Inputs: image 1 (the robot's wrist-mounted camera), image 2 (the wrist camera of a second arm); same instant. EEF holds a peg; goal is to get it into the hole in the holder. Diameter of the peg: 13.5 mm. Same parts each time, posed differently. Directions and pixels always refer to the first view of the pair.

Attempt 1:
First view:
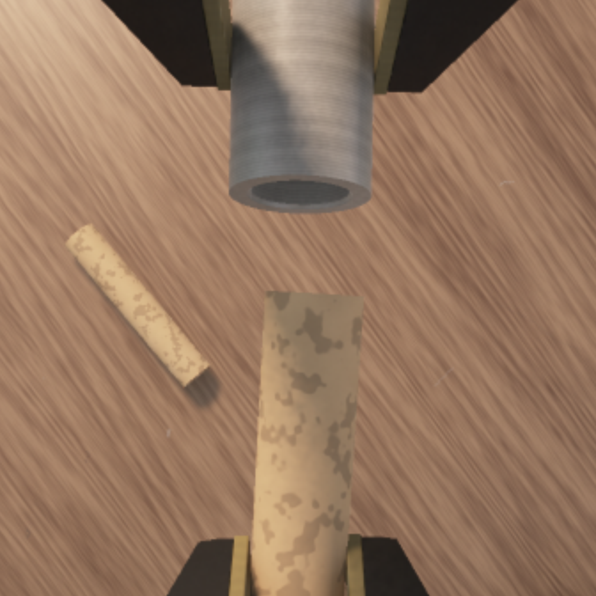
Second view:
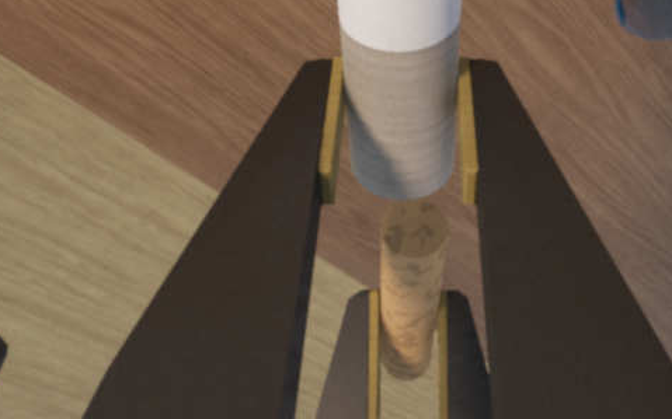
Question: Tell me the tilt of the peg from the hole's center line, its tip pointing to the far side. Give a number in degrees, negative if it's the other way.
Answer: -9
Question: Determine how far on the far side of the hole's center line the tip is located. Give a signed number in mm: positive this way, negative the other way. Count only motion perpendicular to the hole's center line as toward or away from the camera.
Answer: -4.8

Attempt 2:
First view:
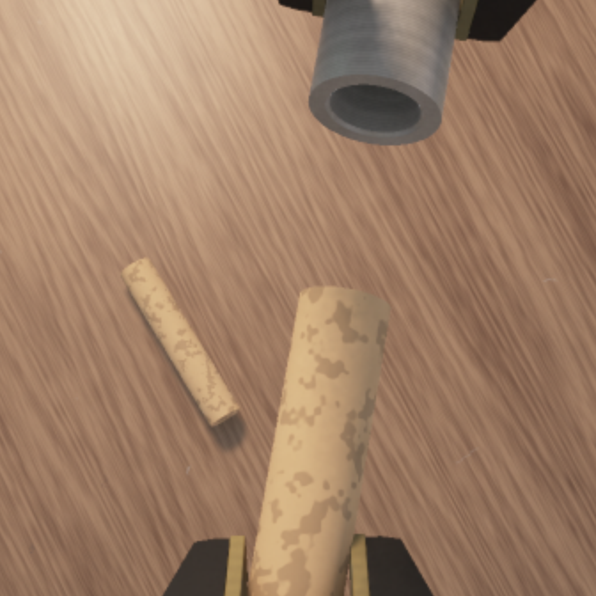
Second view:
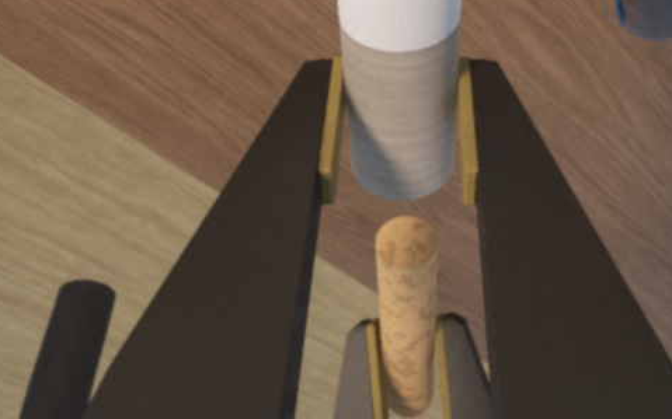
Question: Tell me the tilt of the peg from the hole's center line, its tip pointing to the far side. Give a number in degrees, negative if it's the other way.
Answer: -2
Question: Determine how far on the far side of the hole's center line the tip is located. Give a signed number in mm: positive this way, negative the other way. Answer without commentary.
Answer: 2.0

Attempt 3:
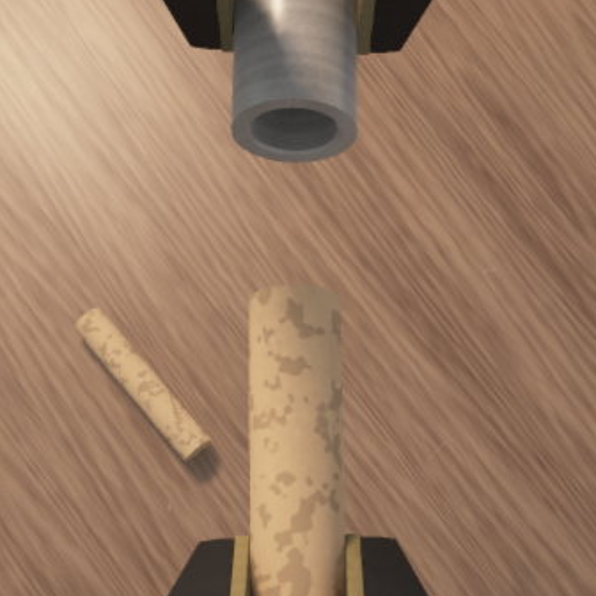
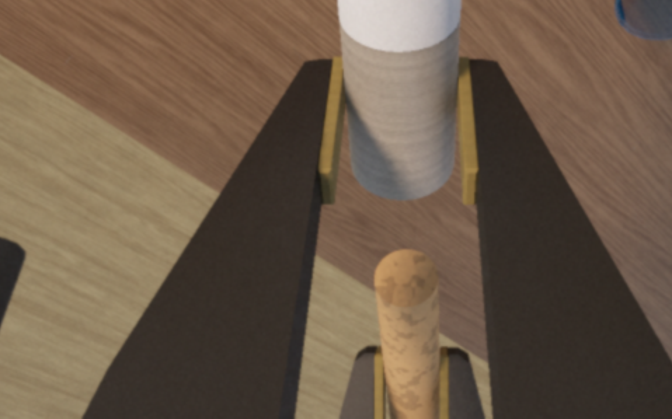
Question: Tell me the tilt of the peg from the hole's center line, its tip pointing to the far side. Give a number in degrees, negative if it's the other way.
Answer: -2
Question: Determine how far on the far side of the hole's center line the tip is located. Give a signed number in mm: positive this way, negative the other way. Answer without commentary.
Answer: -6.2
